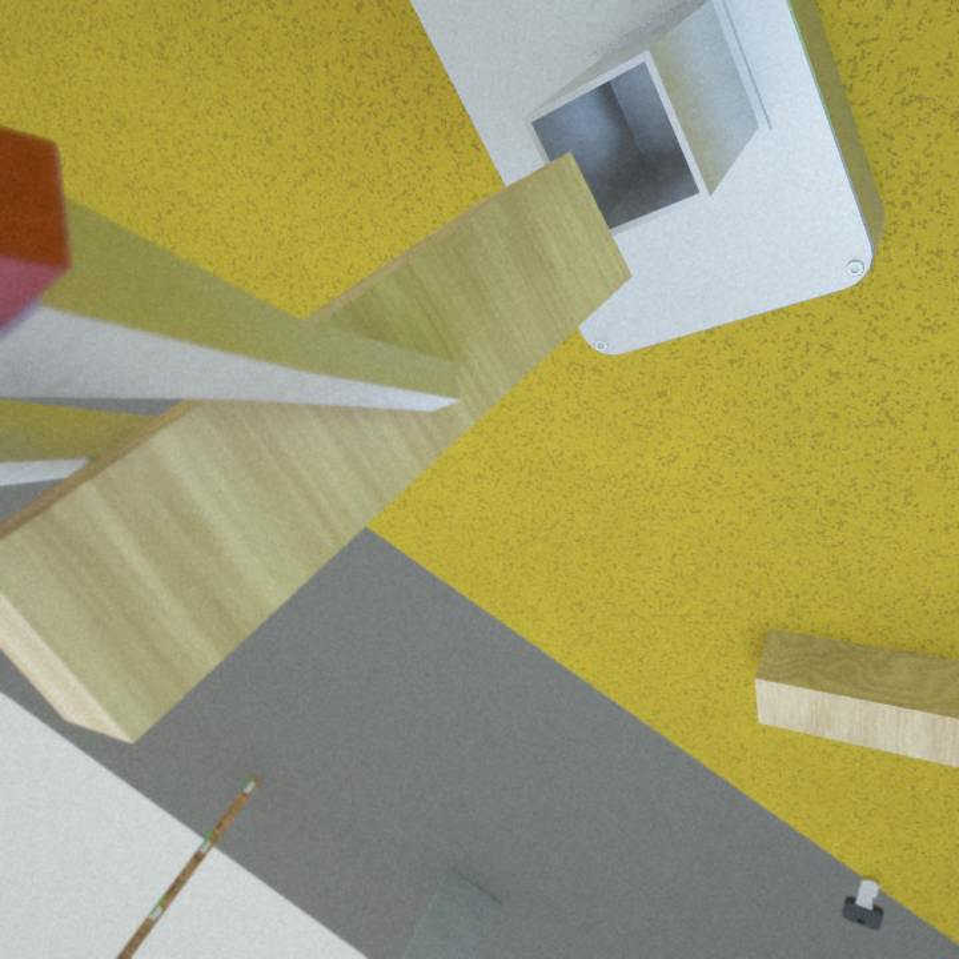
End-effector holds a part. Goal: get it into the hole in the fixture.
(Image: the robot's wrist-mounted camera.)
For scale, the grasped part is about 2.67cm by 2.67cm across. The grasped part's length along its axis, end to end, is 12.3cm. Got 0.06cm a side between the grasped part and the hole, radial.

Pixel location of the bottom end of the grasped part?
[552, 237]
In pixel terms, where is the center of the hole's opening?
[613, 157]
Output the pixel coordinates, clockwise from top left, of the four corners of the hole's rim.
[530, 122], [644, 61], [700, 192], [587, 238]
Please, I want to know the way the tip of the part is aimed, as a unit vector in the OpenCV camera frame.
[0.57, -0.57, 0.59]
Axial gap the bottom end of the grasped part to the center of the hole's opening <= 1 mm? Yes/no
No
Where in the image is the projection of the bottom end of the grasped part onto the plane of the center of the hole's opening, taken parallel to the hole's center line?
[586, 202]
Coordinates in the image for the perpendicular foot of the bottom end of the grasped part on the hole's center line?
[580, 191]
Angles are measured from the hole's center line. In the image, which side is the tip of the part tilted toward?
Right
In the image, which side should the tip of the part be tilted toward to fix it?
Left
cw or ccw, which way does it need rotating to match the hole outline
cw
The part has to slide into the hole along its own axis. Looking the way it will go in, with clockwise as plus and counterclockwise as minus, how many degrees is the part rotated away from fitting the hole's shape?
-3°
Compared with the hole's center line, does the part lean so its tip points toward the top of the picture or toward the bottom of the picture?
Up
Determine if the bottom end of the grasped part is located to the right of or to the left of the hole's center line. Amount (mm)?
5.1 mm left
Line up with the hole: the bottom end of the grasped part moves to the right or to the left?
Right
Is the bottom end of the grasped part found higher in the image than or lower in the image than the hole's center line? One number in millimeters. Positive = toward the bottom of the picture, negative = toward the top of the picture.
10.9
